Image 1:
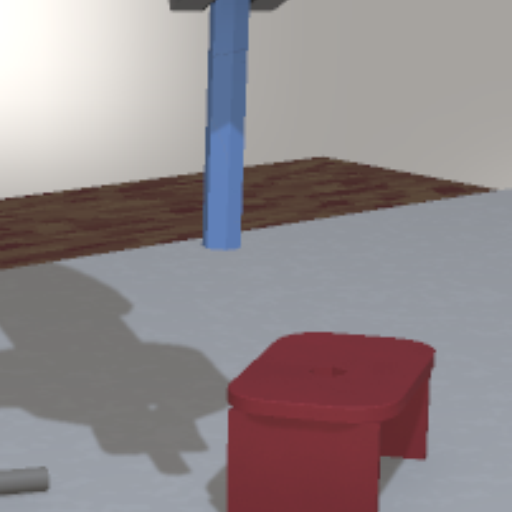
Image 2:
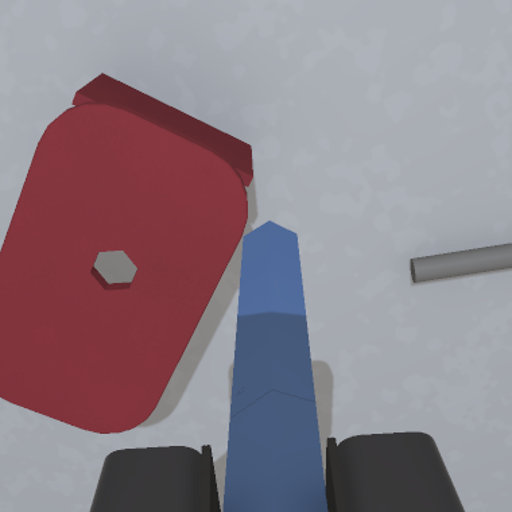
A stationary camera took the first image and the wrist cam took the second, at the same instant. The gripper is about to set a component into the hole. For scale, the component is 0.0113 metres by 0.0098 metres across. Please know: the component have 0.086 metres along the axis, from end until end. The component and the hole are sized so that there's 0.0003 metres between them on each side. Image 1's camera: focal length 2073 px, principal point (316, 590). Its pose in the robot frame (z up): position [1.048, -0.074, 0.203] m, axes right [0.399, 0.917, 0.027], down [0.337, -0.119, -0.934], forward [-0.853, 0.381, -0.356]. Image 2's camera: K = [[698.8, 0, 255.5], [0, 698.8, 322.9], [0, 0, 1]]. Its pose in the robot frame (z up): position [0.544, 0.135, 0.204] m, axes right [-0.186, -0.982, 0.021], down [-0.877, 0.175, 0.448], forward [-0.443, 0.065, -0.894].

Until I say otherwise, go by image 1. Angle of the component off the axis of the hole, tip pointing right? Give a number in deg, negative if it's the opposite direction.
-1.4

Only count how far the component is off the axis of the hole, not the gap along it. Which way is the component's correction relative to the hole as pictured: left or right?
Right

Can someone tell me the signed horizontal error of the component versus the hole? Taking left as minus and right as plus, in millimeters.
-32.4 mm

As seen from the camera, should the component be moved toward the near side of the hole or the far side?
far

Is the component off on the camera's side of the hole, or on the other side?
the camera's side

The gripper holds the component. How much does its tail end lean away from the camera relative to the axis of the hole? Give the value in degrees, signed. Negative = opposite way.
2.2
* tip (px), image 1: (221, 246)
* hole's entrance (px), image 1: (327, 371)
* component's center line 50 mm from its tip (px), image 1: (227, 67)
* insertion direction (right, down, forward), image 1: [-0.03, 0.93, 0.36]
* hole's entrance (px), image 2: (114, 270)
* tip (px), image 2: (270, 249)
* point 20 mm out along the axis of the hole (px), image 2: (99, 304)
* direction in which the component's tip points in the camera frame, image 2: [0.01, -0.48, 0.88]
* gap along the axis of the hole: 43.6 mm
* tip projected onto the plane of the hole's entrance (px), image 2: (263, 185)
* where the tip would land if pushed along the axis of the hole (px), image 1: (219, 394)
